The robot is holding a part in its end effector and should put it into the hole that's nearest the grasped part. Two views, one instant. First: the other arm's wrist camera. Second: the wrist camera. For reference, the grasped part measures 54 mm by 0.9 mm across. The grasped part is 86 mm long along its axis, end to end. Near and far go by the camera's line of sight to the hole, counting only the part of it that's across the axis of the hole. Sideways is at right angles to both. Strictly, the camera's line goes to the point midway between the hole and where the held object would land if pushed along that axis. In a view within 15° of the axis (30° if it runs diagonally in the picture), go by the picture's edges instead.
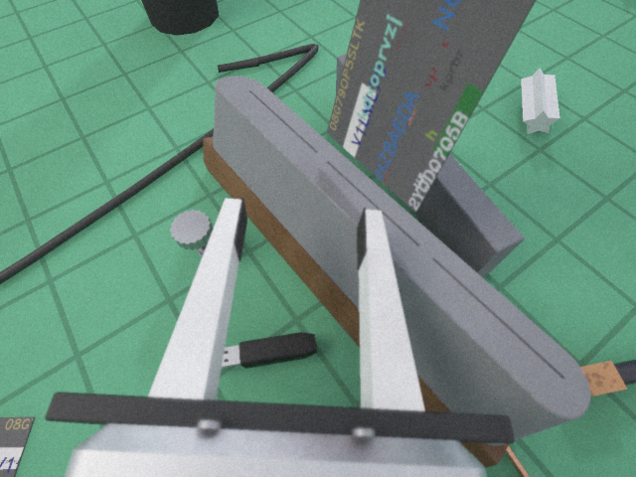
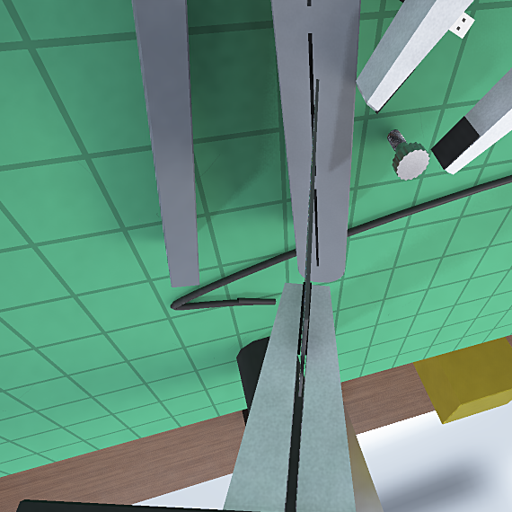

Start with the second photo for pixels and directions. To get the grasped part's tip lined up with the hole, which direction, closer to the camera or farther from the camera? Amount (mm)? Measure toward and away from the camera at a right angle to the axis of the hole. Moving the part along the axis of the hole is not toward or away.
closer, 6.7 mm
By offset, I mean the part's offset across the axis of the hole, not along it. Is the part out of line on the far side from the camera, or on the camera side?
On the far side from the camera, 6.7 mm.
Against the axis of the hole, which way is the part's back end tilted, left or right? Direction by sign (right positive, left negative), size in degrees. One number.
1.4
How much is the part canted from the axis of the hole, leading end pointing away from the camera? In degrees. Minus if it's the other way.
-2.6
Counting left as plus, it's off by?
-1.3 mm
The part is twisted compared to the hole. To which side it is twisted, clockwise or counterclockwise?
Clockwise
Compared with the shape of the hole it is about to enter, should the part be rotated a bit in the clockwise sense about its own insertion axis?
No
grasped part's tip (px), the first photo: (367, 168)
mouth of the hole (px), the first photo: (369, 200)
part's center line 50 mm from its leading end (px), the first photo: (420, 30)
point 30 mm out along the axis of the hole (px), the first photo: (400, 138)
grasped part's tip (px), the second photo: (313, 151)
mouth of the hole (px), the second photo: (312, 115)
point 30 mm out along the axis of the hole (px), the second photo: (307, 168)
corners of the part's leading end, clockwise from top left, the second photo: (316, 83), (318, 83), (310, 201), (308, 201)
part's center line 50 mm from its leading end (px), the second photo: (307, 259)
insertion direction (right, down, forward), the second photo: [0.04, -0.86, 0.51]
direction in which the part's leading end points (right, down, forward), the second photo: [0.02, -0.88, 0.47]
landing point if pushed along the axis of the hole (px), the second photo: (314, 132)
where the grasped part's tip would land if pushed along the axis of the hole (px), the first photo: (357, 190)
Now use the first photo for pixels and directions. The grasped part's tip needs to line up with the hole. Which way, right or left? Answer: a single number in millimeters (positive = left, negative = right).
-6.3
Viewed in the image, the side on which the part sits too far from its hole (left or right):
Left
